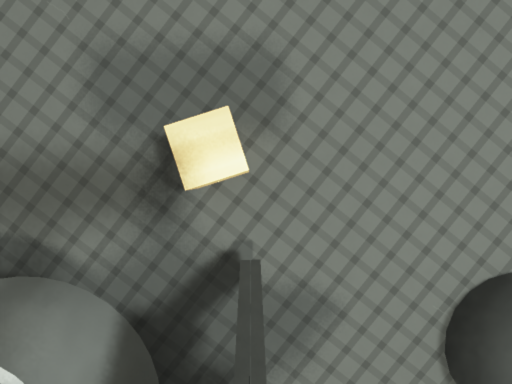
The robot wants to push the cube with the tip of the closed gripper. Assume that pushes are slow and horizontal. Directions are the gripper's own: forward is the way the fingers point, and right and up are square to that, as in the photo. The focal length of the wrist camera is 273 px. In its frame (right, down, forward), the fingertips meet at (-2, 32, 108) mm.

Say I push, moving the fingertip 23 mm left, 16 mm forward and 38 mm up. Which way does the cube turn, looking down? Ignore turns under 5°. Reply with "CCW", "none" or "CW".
CW
